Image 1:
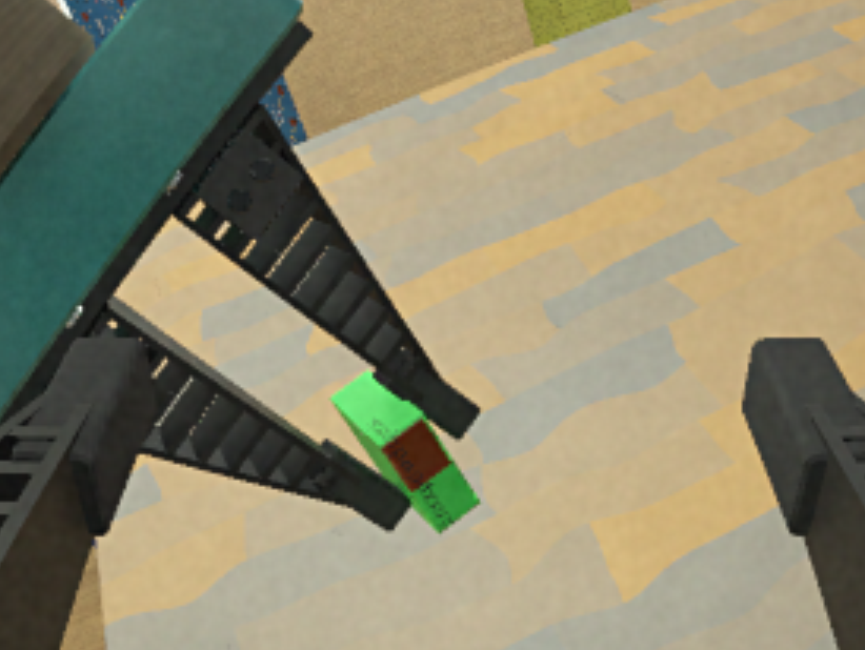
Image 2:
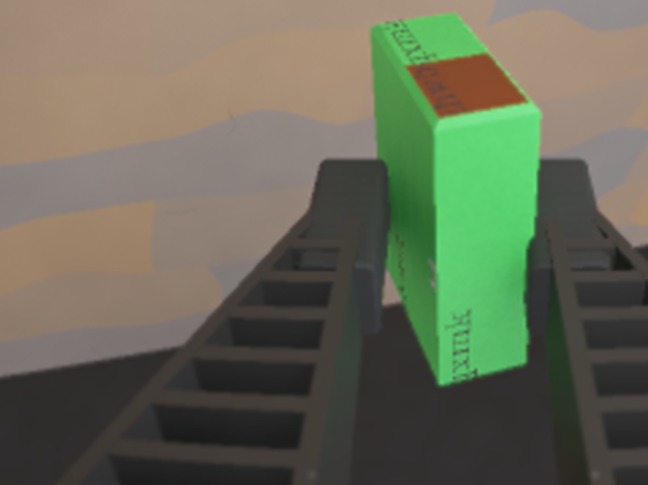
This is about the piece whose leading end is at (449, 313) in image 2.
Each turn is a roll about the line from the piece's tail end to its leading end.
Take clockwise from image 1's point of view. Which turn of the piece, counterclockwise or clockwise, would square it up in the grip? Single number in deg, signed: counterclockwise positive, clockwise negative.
19
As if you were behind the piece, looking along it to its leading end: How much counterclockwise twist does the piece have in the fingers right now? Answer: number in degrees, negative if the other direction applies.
19
